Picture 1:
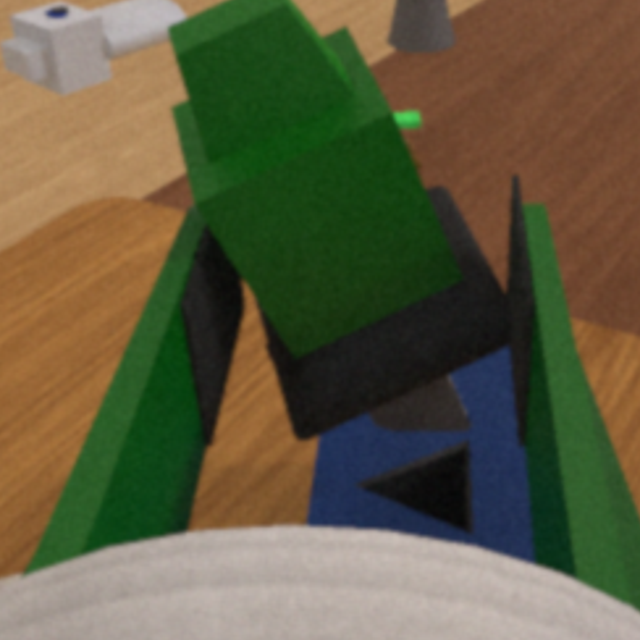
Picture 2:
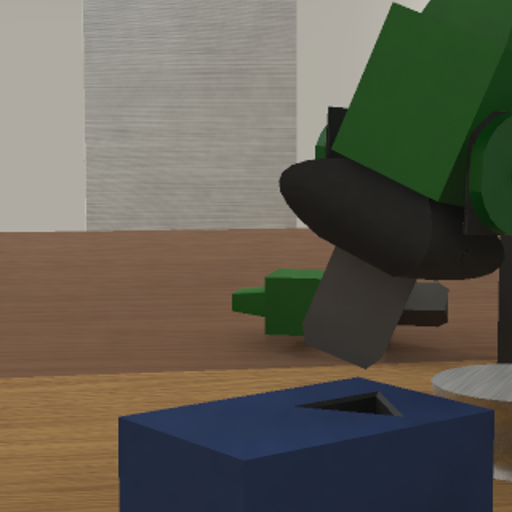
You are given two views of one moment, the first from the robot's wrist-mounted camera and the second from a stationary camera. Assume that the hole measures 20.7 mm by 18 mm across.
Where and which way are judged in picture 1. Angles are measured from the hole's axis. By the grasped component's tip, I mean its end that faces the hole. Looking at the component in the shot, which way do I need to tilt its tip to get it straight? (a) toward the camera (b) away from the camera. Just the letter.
a

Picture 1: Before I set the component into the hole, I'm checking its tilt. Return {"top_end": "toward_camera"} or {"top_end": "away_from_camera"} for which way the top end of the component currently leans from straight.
{"top_end": "toward_camera"}

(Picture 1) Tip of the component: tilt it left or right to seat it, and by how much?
Left by 17°

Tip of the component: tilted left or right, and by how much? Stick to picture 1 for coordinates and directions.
Right by 17°

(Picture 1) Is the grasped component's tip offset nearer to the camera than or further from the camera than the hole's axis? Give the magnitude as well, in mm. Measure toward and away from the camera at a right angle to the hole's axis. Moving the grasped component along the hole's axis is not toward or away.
further, 5.3 mm

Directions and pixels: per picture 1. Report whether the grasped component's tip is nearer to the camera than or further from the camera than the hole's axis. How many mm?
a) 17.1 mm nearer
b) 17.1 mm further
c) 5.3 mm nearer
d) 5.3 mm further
d

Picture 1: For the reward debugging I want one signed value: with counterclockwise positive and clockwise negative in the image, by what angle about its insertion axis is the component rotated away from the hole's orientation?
16°

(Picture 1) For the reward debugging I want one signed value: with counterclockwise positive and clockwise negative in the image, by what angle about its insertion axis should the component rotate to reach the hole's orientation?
-16°
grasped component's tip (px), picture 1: (435, 413)
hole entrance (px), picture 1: (431, 484)
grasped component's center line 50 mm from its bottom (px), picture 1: (327, 208)
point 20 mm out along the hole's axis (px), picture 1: (431, 392)
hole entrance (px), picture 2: (357, 404)
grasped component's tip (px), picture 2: (336, 352)
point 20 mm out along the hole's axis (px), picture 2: (358, 307)
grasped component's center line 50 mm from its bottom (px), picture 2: (436, 121)
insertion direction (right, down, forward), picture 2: [0.00, 0.99, 0.12]
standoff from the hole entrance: 11.3 mm
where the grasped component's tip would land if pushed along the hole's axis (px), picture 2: (336, 407)
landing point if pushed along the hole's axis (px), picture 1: (435, 463)

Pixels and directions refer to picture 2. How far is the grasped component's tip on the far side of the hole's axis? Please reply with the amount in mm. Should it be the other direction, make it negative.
-3.1

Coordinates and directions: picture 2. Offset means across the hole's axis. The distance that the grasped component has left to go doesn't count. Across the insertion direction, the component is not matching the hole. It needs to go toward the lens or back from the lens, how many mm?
Back from the lens, 3.1 mm.

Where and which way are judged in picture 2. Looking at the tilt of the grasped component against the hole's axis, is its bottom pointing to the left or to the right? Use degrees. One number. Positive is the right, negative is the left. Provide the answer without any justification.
-22

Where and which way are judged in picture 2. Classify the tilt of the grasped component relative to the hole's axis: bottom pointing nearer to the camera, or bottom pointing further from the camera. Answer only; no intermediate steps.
further

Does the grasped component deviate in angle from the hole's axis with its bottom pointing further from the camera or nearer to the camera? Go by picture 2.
further
